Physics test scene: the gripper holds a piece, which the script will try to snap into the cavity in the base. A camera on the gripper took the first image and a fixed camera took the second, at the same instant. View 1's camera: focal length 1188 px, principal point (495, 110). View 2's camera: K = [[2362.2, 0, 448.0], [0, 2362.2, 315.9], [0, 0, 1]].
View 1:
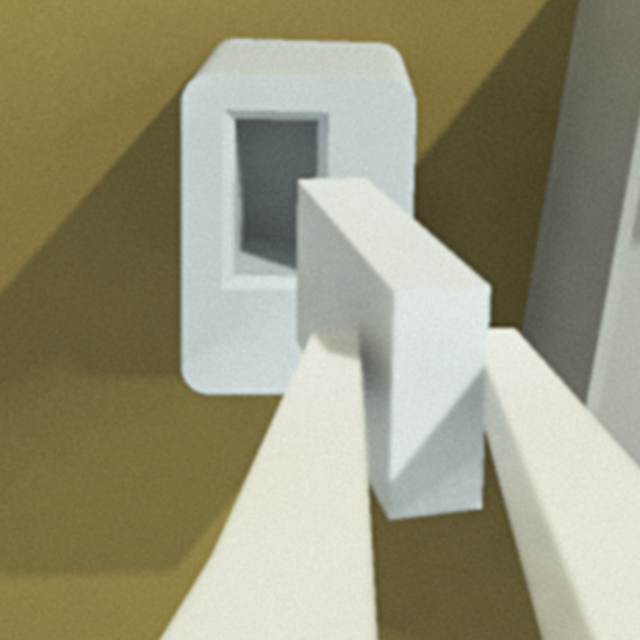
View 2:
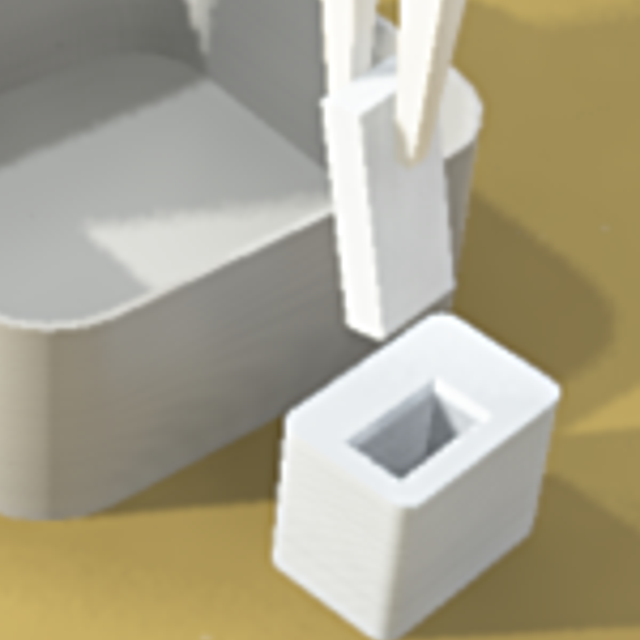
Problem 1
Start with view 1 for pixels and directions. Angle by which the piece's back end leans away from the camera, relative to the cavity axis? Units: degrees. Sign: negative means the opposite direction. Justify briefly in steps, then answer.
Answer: Tip at (330, 258)
50 mm back along its center line: (408, 362)
If it were straight, that would be at (327, 384)
The difference has a component of 25.7 px closer to the camera
At about 7.62 px/mm, that's 25.7 / 7.62 = 3.4 mm
Its back end leans asin(3.4 / 50) = 4° that way, so its tip points farther from the camera
=> -4

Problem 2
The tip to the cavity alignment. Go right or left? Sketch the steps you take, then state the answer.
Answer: Tip at (330, 258), cavity at (275, 201)
Gap along the axis ≈ 34.4 mm
Pushed straight in, it lands at (332, 203)
Its miss has a component of 57.1 px right
Scale that way ≈ 5.3 px/mm
Offset = 57.1 / 5.3 = 10.8 mm
=> Left

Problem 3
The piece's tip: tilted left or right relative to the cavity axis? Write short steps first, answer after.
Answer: Tip at (330, 258)
50 mm back along its center line: (408, 362)
If it were straight, that would be at (327, 384)
The difference has a component of 78.7 px right
At about 8.13 px/mm, that's 78.7 / 8.13 = 9.7 mm
Its back end leans asin(9.7 / 50) = 11° that way, so its tip points left
=> Left

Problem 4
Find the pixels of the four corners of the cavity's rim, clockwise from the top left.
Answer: (233, 120), (318, 122), (314, 280), (232, 279)

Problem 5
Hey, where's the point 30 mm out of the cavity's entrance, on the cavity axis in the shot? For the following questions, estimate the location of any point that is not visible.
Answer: (265, 249)

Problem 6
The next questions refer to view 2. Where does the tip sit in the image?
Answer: (401, 306)

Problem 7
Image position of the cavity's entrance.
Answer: (419, 428)

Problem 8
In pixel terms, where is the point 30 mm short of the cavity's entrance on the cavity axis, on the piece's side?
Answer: (432, 341)

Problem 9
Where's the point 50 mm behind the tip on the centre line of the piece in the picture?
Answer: (384, 132)

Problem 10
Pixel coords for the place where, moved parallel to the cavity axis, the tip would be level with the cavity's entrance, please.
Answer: (387, 406)
